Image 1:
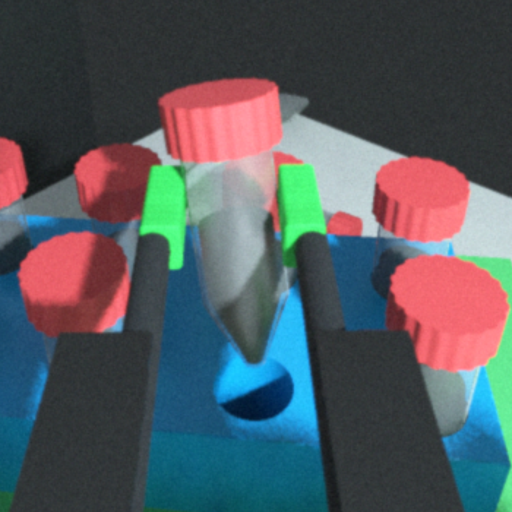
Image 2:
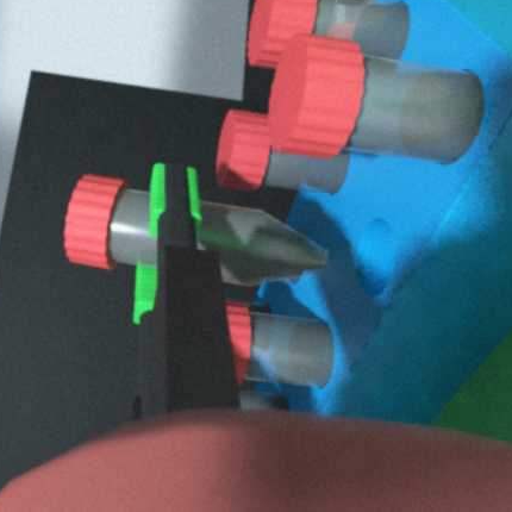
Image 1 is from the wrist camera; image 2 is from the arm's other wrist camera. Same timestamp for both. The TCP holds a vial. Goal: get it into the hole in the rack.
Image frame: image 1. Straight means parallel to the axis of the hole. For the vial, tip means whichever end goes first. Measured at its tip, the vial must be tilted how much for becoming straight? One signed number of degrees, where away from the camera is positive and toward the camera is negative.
+13.8°
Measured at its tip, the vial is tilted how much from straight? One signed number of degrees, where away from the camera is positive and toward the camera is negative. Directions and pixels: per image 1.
-13.8°
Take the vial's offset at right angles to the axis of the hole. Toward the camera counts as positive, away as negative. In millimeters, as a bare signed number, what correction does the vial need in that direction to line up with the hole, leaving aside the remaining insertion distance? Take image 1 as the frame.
-5.0
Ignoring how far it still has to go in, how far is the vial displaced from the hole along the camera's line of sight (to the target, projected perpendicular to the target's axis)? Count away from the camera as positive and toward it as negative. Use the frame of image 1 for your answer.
-5.0 mm
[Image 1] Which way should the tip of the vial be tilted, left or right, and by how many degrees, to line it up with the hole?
Left, 7.5 degrees
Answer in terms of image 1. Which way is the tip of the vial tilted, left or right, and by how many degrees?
Right, 7.5 degrees
